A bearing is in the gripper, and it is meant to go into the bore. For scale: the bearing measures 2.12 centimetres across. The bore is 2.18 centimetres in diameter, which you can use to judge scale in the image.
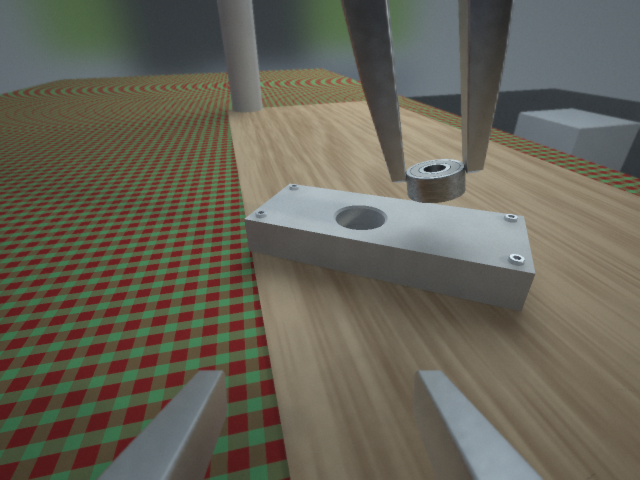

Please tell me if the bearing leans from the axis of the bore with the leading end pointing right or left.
right
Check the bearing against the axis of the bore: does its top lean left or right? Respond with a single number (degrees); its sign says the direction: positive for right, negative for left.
-11
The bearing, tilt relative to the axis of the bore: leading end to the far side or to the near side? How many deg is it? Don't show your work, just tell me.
0°
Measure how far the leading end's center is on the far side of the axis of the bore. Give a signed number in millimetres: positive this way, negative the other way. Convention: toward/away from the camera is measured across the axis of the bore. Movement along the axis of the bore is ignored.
-5.0
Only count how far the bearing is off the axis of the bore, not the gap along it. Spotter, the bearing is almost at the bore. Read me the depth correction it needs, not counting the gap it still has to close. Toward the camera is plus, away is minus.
-5.0 mm
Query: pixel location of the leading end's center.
[435, 191]
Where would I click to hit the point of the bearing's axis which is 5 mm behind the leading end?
[435, 179]
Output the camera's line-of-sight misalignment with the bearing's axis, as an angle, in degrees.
67
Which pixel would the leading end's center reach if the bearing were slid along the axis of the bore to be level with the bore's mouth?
[429, 228]
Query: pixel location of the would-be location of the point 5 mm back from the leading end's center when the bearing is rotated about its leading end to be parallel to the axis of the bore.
[437, 179]
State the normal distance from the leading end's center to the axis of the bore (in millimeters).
29.7
